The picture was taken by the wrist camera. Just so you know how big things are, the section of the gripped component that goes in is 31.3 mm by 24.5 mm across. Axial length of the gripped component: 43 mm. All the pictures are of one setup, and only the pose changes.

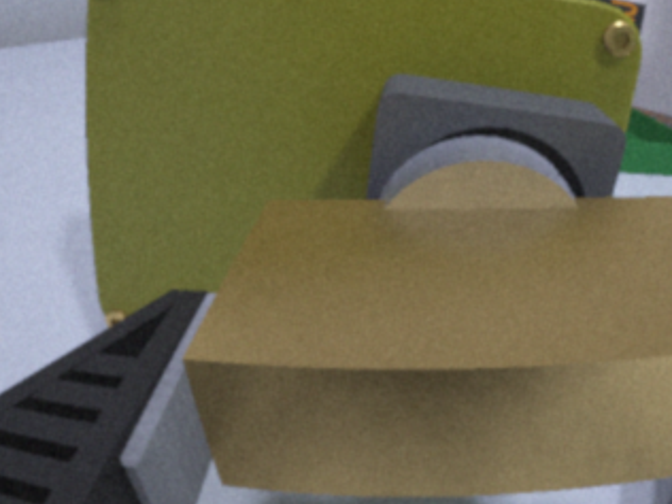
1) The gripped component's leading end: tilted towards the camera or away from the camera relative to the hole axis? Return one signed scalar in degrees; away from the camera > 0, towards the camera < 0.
-1
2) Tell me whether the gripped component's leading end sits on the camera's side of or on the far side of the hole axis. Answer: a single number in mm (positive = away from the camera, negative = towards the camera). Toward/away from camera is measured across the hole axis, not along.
-0.8
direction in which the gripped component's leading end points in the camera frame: [-0.02, -0.32, 0.95]
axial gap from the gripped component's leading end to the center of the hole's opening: 1.9 mm

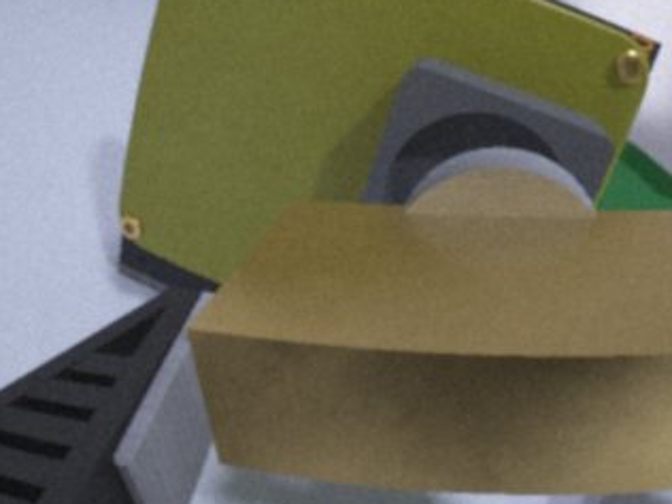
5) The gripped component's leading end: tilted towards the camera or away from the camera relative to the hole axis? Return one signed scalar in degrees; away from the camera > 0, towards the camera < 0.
0
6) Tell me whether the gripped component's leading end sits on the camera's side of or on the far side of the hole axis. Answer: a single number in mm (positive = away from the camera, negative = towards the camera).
+1.4
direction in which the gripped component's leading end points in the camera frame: [0.09, -0.26, 0.96]
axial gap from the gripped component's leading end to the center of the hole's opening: 13.5 mm

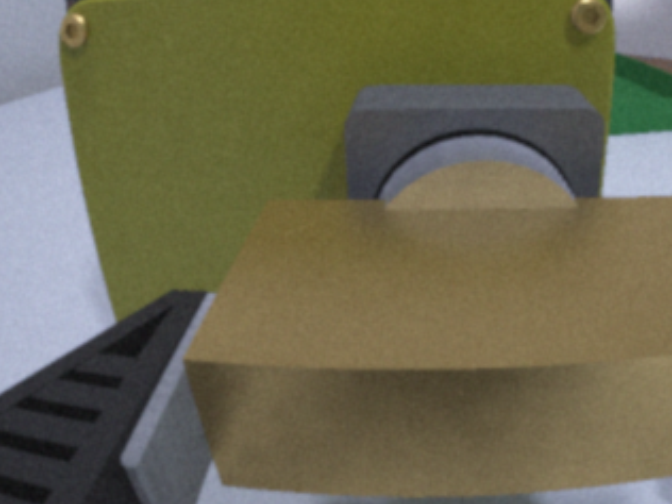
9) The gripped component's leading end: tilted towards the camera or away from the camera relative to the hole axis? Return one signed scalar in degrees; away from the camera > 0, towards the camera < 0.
0
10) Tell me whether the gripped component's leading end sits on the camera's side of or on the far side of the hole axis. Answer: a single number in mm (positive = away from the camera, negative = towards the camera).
0.0
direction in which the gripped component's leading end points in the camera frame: [-0.02, -0.32, 0.95]
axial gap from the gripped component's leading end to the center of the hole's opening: 0.4 mm

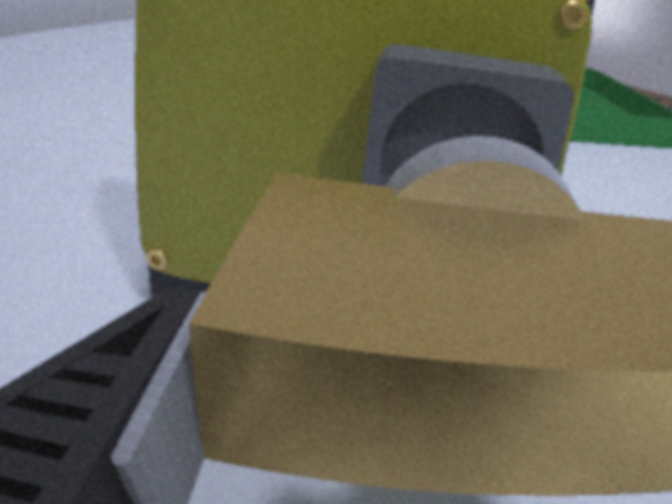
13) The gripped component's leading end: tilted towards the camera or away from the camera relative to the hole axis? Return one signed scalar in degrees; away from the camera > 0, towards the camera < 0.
0
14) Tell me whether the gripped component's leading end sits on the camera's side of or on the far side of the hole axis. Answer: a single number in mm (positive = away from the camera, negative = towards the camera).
0.0
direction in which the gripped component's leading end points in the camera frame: [-0.02, -0.32, 0.95]
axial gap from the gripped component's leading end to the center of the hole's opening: 28.2 mm

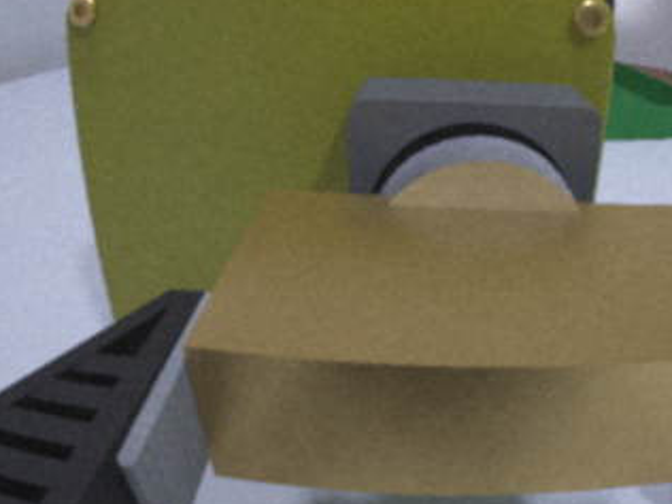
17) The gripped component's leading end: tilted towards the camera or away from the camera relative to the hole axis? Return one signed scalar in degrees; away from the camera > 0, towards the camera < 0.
0
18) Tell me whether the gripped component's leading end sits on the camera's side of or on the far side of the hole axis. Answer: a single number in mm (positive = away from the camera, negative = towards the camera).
+0.3
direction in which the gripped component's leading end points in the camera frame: [-0.02, -0.32, 0.95]
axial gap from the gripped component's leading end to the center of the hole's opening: 2.5 mm

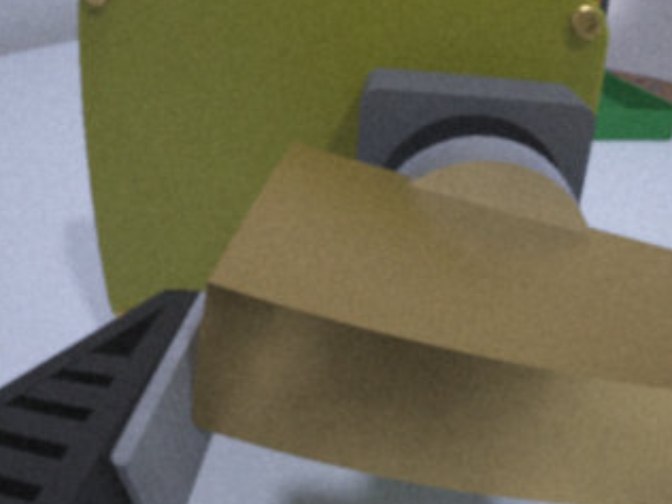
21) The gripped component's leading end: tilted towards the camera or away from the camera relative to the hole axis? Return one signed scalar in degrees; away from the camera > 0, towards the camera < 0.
+1
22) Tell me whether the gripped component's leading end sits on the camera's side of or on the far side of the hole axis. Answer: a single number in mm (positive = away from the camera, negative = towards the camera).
-0.5
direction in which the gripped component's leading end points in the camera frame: [-0.02, -0.32, 0.95]
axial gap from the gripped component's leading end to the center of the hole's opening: 9.0 mm

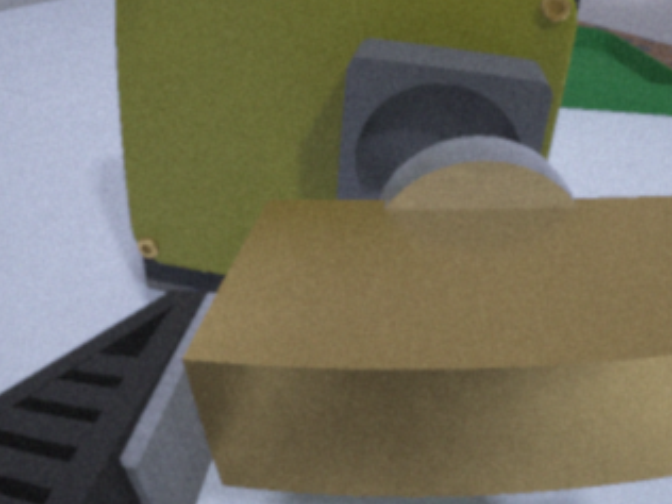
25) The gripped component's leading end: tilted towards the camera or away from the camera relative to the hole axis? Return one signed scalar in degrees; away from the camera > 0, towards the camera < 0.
+5
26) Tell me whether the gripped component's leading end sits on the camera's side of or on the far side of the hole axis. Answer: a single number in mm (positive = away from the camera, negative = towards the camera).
-1.1
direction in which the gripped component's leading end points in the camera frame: [-0.02, -0.32, 0.95]
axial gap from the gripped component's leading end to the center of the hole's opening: 26.2 mm

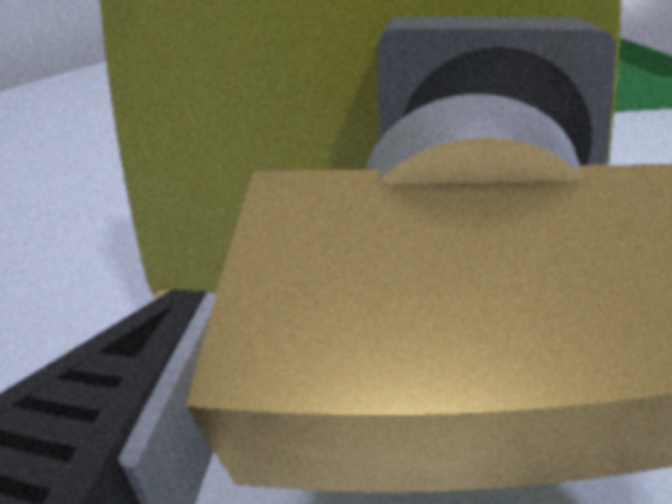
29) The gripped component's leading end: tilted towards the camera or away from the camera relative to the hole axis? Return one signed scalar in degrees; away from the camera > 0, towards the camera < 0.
-15
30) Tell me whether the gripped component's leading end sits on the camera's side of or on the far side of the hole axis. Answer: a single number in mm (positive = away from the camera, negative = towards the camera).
+0.4
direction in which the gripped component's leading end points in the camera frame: [-0.04, -0.57, 0.82]
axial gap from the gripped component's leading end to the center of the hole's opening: 11.7 mm
